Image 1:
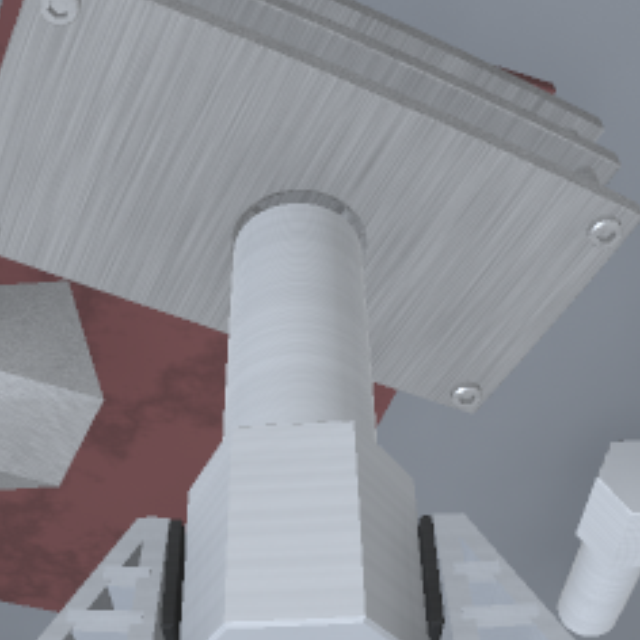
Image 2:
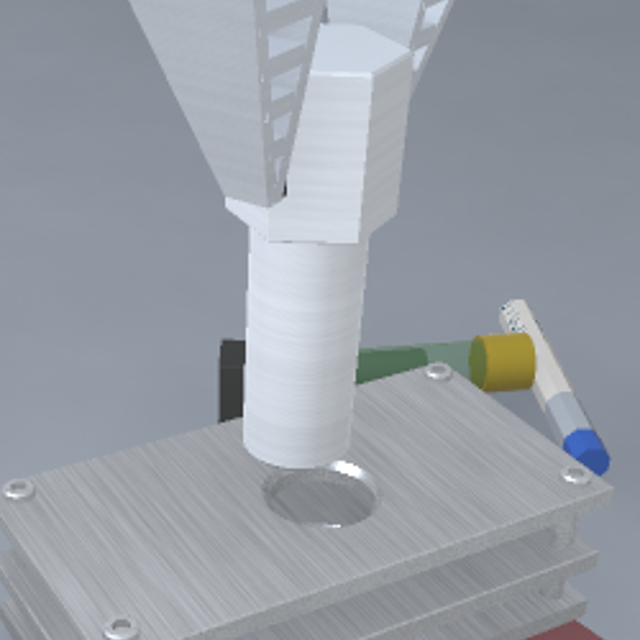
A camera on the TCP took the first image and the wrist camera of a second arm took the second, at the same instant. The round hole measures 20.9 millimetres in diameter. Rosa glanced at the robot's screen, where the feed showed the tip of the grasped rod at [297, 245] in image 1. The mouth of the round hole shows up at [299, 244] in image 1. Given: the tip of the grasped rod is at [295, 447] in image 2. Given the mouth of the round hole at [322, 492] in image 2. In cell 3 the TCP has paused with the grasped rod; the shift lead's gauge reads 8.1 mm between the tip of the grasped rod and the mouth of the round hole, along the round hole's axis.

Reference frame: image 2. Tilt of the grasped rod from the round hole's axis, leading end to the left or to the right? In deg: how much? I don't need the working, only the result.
1° left
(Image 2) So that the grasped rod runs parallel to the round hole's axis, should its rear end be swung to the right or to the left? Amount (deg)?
1° left
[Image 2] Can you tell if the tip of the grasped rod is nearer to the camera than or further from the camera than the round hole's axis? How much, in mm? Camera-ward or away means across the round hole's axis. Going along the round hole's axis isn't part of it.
3.0 mm further
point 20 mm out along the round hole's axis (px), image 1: [300, 324]
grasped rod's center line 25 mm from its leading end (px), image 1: [298, 357]
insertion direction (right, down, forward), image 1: [-0.02, -0.66, 0.75]
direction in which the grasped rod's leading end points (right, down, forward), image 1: [-0.02, -0.68, 0.74]
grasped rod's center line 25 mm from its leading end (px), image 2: [303, 331]
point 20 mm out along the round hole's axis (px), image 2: [327, 403]
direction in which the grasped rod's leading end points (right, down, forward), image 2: [-0.04, 0.77, 0.64]
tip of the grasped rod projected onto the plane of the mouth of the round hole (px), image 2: [293, 482]
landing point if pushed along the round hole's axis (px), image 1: [297, 215]
